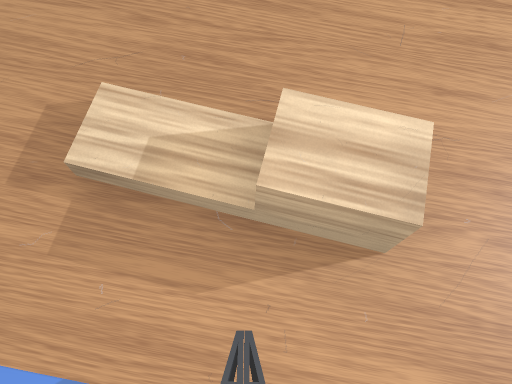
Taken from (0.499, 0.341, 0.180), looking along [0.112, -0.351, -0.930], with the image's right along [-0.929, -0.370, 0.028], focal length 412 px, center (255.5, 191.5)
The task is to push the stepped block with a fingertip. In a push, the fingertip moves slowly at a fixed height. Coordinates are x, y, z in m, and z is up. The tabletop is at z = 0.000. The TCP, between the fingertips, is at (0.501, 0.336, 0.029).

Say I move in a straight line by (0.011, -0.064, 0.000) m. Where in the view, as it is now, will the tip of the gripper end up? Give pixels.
(278, 170)

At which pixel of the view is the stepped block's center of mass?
(280, 166)

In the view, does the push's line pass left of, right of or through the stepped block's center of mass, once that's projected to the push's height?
Through it

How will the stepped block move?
It slides along with almost no turn.

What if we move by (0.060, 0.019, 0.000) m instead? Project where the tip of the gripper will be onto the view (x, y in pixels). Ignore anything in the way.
(64, 323)

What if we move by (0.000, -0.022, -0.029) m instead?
(263, 289)

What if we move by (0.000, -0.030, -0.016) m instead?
(271, 268)

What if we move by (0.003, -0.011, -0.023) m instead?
(248, 311)

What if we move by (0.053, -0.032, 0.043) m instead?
(117, 154)
